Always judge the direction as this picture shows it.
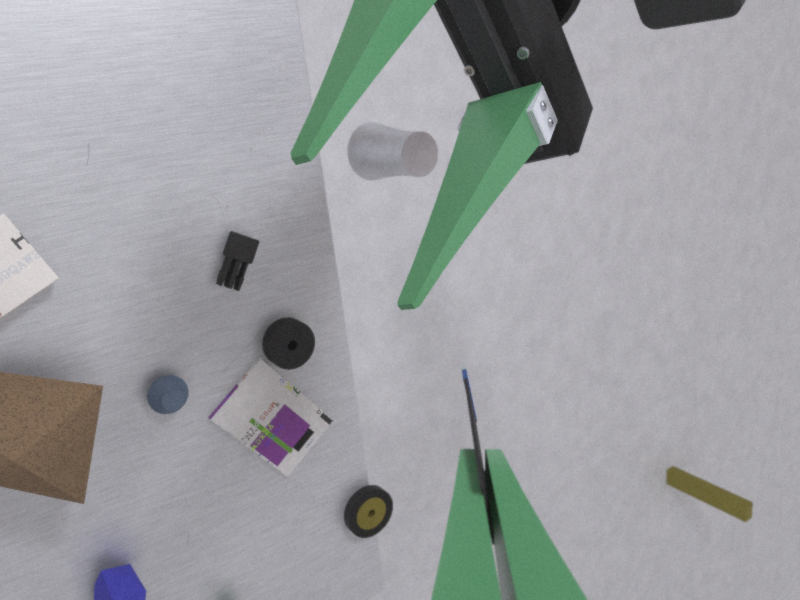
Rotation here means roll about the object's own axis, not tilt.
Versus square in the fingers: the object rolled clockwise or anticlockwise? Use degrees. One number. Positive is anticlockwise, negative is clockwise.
11.7
